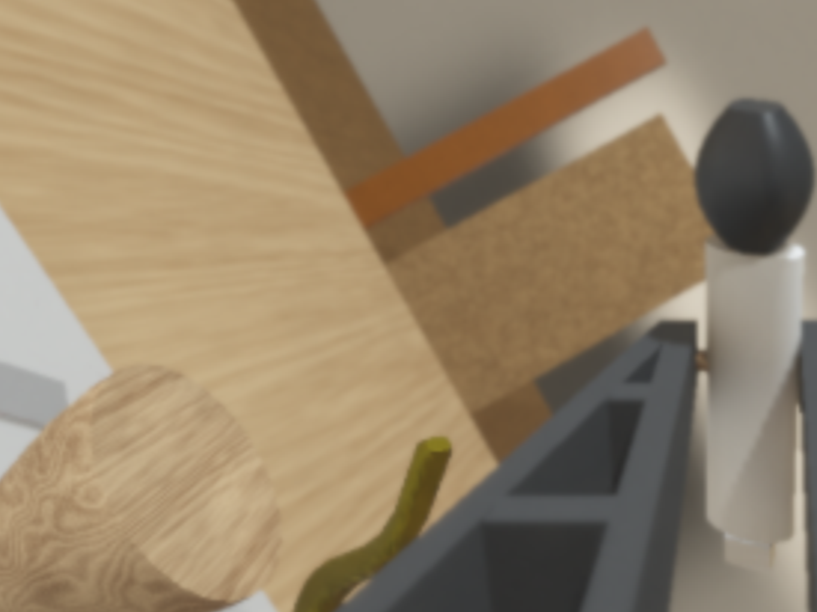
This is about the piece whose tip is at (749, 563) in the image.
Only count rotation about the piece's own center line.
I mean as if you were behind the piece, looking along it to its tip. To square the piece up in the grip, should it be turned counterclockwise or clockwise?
Counterclockwise

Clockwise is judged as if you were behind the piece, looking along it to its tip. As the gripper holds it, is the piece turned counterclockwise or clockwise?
Clockwise

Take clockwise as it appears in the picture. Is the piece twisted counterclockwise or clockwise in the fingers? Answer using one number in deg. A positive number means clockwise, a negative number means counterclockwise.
+20

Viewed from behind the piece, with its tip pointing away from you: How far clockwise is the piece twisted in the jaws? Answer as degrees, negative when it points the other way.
+20
